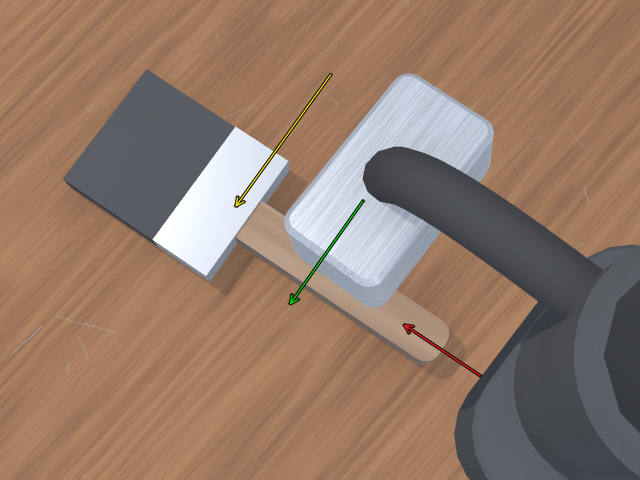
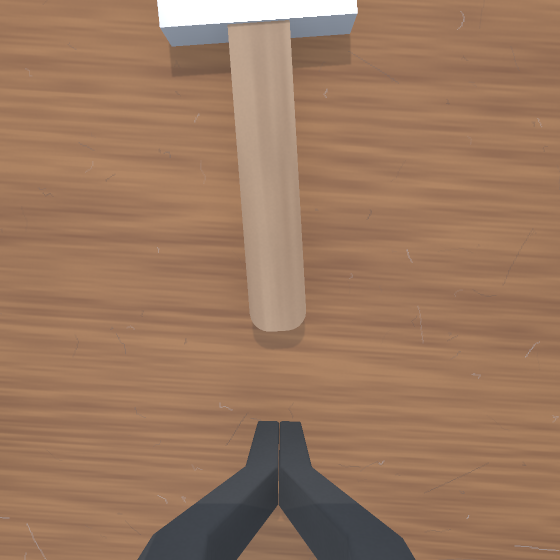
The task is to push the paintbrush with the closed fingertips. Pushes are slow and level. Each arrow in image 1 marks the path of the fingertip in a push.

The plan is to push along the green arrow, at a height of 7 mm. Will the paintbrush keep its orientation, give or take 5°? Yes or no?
No
